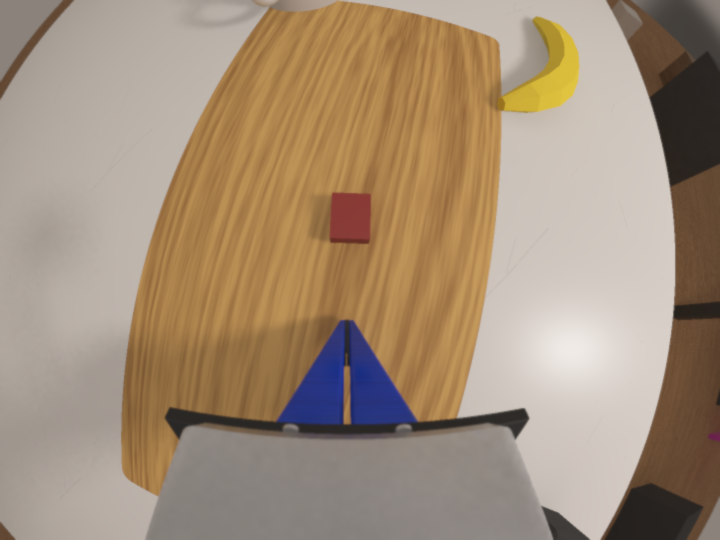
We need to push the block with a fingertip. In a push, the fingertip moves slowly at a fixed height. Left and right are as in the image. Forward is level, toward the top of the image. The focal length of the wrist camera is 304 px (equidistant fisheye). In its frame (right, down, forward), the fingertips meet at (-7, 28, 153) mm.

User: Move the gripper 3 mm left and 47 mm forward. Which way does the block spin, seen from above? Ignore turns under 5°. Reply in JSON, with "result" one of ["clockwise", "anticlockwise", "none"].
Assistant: {"result": "clockwise"}

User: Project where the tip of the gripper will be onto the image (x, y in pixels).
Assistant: (342, 233)
